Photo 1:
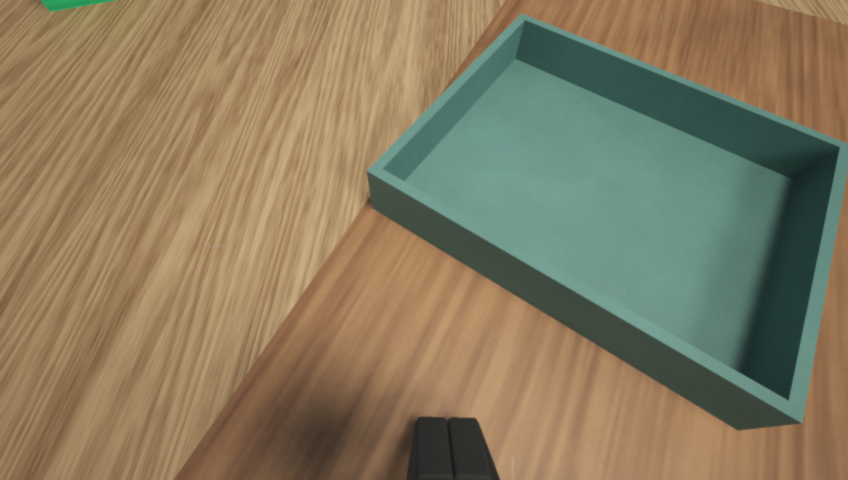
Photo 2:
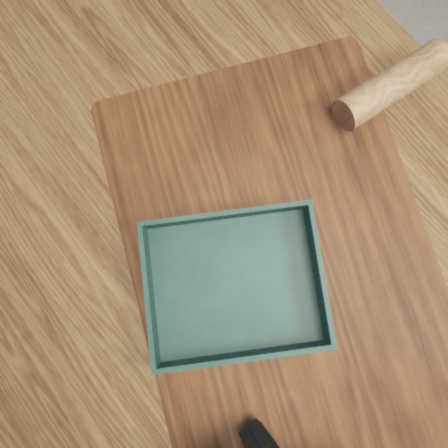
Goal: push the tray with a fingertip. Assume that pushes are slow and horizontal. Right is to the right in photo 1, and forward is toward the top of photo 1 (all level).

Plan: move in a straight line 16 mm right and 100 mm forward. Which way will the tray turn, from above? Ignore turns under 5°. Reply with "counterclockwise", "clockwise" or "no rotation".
clockwise
